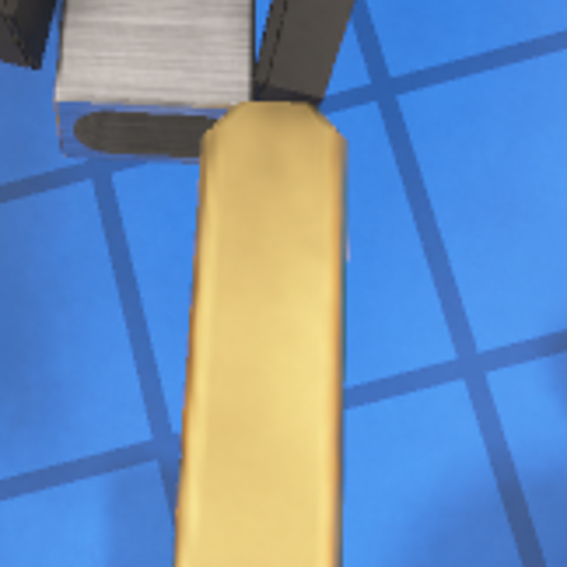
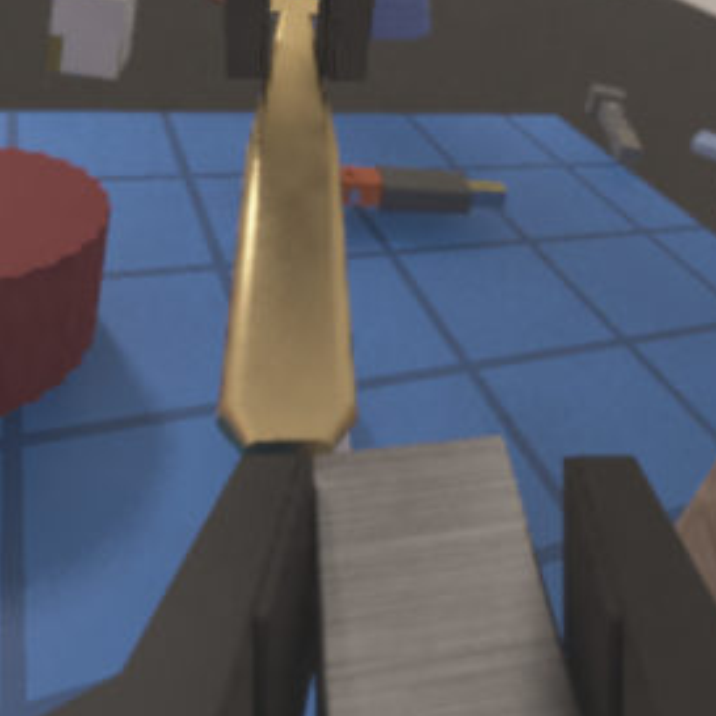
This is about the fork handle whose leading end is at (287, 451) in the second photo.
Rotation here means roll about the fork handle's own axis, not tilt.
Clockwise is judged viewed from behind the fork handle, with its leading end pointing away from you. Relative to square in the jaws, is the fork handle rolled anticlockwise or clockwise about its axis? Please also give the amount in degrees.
0°

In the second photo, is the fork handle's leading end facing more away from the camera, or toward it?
Toward
